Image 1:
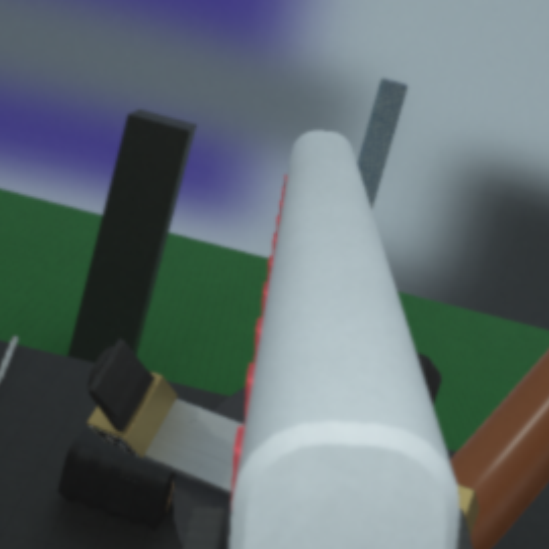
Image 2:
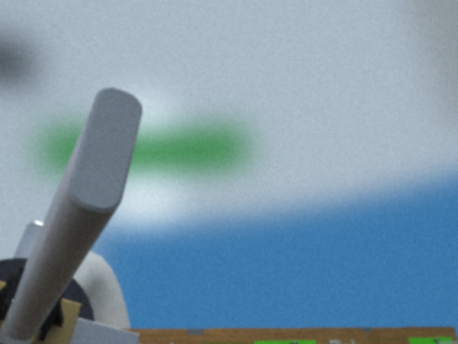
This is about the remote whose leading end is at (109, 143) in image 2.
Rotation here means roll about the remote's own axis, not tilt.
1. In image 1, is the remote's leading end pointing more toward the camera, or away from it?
away
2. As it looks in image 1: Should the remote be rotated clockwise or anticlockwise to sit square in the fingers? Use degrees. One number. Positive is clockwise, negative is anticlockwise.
-4
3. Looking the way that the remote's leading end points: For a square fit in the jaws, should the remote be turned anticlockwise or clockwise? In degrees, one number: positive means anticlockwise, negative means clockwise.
4
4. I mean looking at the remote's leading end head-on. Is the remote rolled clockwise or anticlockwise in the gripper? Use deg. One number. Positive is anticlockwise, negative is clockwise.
4
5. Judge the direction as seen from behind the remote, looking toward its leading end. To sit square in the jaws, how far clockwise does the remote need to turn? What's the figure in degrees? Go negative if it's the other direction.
-4
